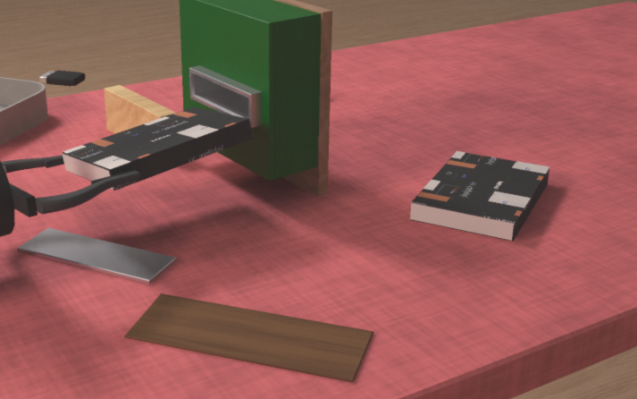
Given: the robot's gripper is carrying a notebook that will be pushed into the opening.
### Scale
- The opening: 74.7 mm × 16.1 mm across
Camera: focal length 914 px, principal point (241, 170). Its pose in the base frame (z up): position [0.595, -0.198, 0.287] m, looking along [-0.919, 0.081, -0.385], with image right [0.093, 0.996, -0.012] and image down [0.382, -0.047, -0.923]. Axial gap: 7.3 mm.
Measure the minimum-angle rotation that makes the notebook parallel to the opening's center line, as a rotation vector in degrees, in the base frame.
[-5, -3, -2]

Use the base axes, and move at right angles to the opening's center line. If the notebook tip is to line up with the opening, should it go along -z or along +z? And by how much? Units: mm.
+z, 13.9 mm

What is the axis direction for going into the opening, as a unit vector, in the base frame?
[-0.49, 0.87, 0.00]

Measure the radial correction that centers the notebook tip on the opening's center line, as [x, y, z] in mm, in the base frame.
[-13.7, -7.6, 13.9]

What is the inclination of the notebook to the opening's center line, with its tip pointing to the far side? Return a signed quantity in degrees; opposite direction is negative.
0

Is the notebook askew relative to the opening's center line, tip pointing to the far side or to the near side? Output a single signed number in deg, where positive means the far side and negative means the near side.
0

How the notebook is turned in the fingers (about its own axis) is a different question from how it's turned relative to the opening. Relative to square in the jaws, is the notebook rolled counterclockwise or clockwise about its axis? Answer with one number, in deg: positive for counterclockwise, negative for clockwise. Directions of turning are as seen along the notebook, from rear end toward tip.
0

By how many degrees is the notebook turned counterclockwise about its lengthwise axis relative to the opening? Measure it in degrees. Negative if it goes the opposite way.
+8

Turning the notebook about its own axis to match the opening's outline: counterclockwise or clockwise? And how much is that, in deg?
Clockwise, 8 degrees

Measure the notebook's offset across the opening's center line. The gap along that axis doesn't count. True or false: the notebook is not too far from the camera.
True

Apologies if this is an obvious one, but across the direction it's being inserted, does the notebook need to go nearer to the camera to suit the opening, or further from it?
further

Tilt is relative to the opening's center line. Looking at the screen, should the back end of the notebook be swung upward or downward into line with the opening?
upward

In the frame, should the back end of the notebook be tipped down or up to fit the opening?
up

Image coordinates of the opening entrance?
(218, 96)

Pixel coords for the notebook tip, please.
(222, 121)

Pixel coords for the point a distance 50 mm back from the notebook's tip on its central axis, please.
(164, 142)

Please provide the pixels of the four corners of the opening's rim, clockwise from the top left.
(192, 74), (247, 98), (247, 120), (192, 94)

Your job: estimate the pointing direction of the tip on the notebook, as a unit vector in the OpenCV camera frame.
[0.80, -0.32, 0.50]

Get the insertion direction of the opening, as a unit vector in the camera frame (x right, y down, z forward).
[0.83, -0.23, 0.52]

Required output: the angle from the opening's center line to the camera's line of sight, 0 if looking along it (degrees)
59 degrees

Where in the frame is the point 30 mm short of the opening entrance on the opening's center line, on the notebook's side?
(184, 104)

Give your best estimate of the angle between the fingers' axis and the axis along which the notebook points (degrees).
6 degrees

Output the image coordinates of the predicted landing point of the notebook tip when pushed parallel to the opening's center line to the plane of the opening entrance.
(230, 119)
